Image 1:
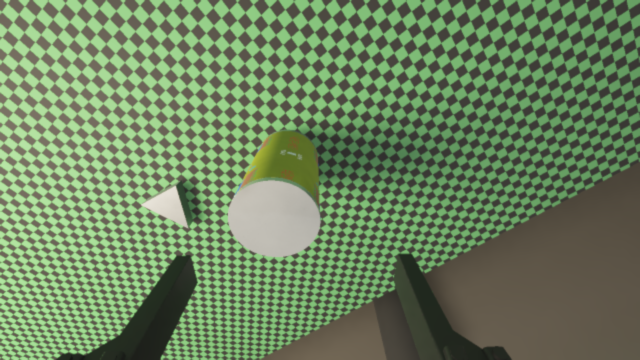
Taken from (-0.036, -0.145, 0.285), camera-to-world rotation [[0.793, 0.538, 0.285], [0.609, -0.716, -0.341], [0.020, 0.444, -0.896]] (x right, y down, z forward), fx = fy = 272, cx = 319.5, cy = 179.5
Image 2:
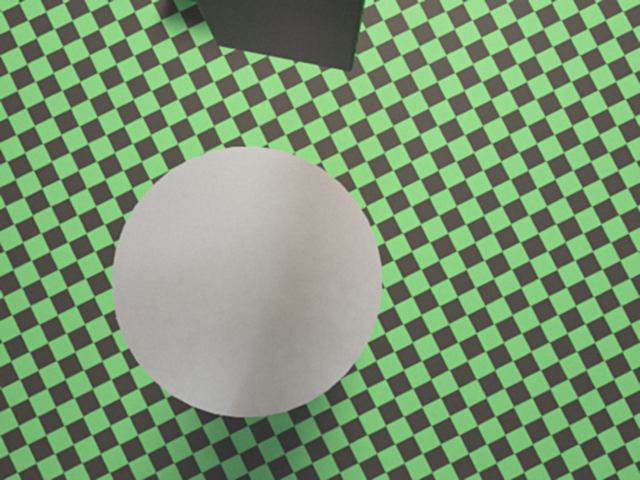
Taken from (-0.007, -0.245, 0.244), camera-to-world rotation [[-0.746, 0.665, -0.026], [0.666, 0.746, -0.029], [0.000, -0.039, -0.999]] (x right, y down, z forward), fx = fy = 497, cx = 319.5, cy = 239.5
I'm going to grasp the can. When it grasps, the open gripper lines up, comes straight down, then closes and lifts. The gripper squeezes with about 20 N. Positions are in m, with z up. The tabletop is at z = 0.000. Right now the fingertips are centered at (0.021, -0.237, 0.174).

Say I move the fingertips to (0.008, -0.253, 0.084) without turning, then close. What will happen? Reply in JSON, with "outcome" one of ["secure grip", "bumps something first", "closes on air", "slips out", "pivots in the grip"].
{"outcome": "secure grip"}

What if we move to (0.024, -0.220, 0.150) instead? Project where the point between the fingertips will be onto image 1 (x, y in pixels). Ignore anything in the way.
(318, 223)

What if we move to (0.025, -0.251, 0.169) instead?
(286, 280)

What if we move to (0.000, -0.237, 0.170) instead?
(262, 245)

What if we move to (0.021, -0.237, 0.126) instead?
(299, 217)

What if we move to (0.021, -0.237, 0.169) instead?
(295, 260)

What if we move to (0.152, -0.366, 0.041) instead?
(327, 298)

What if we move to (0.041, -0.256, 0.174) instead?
(303, 303)
